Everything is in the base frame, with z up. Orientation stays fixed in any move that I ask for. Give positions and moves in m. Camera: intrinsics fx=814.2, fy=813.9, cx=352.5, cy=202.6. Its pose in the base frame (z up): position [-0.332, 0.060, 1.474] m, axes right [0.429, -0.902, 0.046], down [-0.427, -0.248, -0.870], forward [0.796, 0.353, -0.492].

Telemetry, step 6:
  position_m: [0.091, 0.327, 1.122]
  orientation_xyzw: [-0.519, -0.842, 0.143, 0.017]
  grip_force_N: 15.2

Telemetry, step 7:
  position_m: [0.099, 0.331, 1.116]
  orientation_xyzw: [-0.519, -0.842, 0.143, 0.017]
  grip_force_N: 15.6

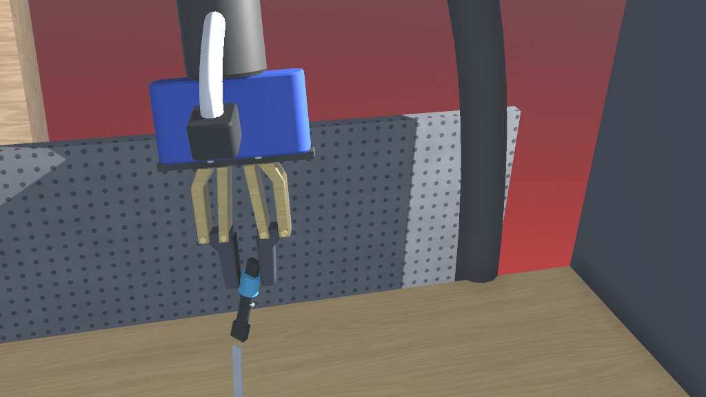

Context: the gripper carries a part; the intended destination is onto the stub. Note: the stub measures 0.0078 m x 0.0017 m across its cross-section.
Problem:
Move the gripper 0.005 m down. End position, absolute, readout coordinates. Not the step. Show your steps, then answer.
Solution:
Now at [0.099, 0.331, 1.116]
Move by [0.000, 0.000, -0.005]
x: 0.099 + 0.000 = 0.099
y: 0.331 + 0.000 = 0.331
z: 1.116 - 0.005 = 1.111
Answer: [0.099, 0.331, 1.111]
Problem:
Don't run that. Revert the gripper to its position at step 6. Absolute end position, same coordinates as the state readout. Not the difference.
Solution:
[0.091, 0.327, 1.122]
